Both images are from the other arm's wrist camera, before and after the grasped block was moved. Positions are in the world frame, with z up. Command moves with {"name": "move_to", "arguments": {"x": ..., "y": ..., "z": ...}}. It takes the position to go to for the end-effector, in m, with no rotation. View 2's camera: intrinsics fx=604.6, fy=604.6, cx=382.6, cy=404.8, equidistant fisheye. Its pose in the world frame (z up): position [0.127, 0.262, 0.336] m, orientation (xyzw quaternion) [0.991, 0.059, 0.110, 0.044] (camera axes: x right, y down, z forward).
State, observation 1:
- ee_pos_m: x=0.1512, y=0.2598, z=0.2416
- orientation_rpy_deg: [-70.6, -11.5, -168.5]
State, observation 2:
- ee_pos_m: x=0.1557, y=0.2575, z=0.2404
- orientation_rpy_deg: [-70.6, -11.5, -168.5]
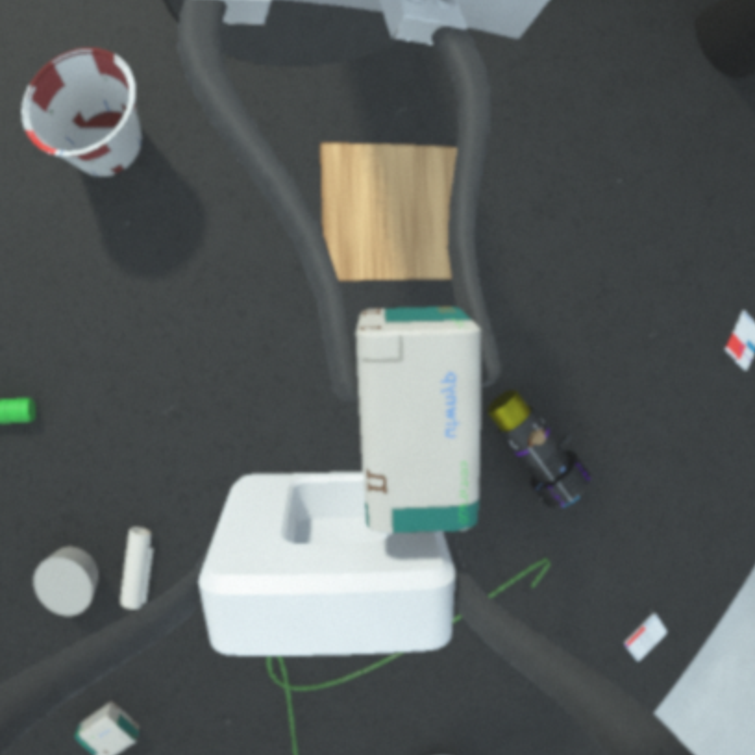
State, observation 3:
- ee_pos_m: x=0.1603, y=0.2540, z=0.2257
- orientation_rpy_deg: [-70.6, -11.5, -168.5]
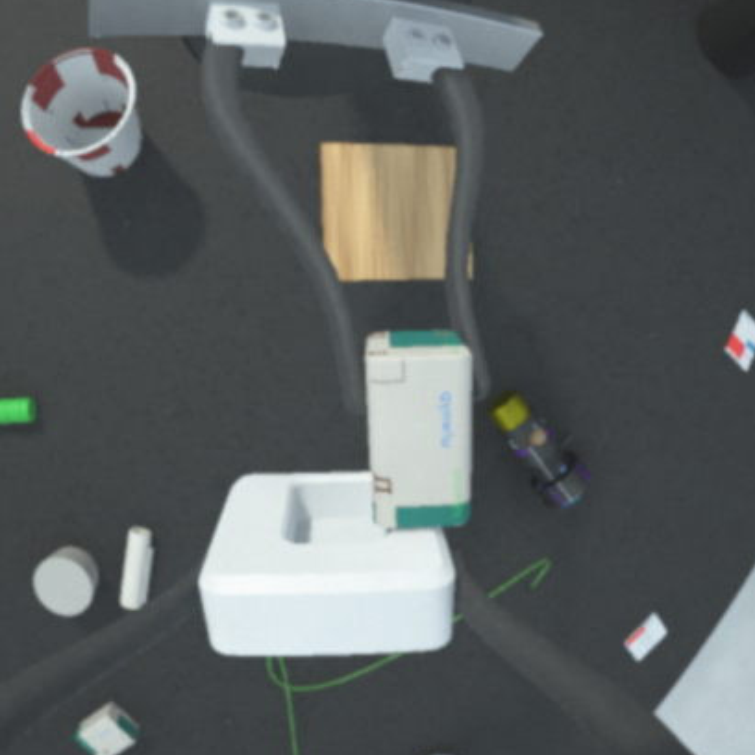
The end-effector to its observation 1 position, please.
{"name": "move_to", "arguments": {"x": 0.1512, "y": 0.2598, "z": 0.2416}}
